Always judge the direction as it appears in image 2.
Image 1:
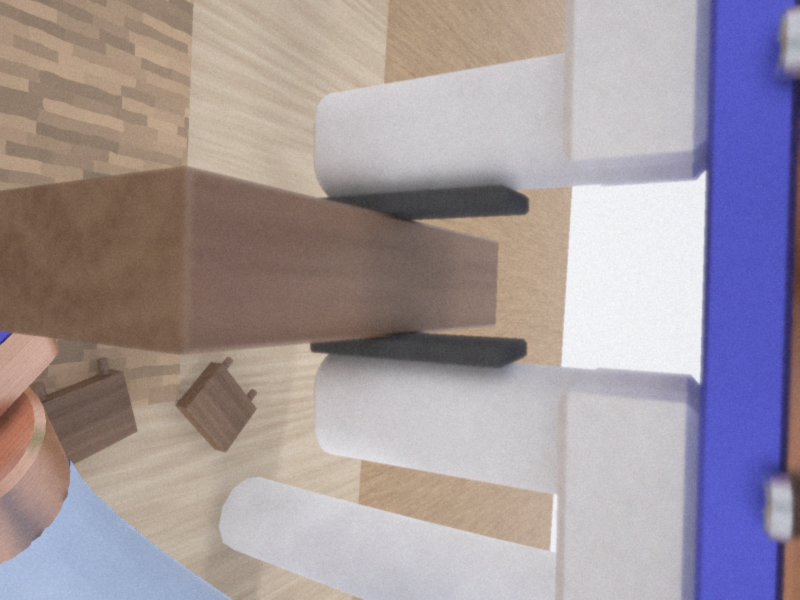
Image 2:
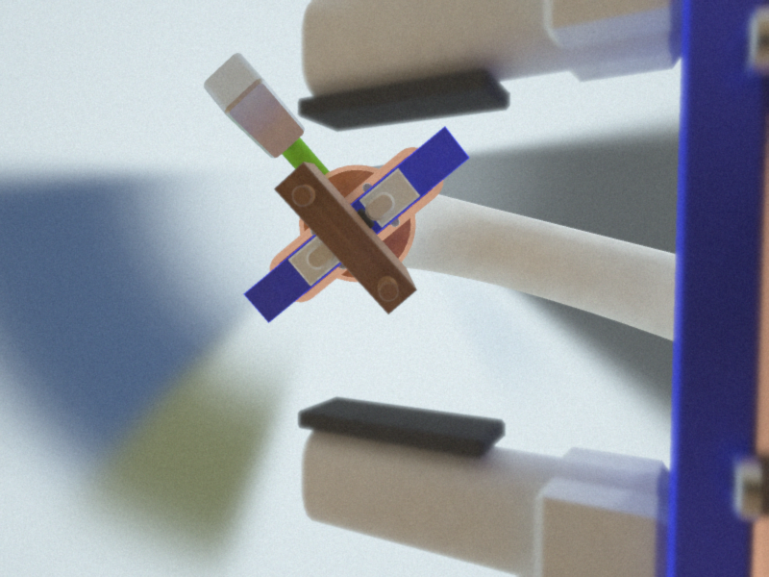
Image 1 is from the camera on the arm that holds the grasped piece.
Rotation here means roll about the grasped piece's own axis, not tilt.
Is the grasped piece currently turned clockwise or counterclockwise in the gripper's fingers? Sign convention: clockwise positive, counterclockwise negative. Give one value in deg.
-2
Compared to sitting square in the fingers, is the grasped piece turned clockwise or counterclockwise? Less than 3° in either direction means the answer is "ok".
ok
